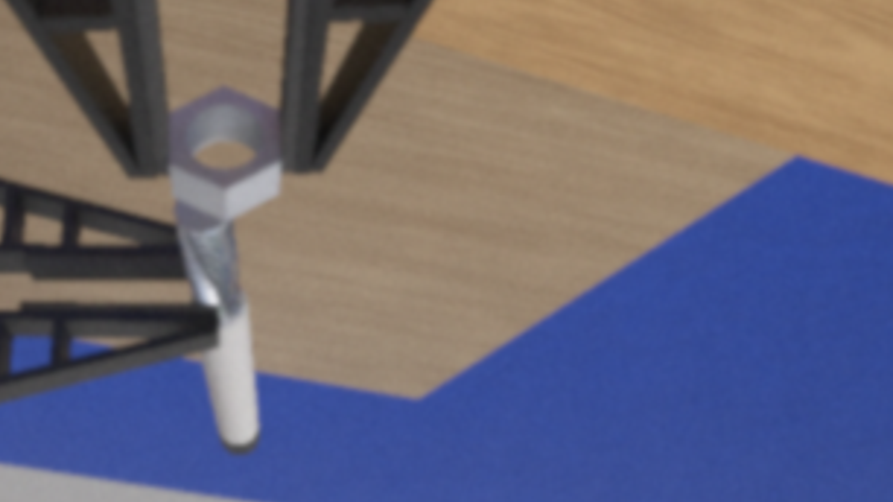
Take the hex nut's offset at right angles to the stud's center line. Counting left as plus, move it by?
3.5 mm
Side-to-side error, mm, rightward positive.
3.5 mm
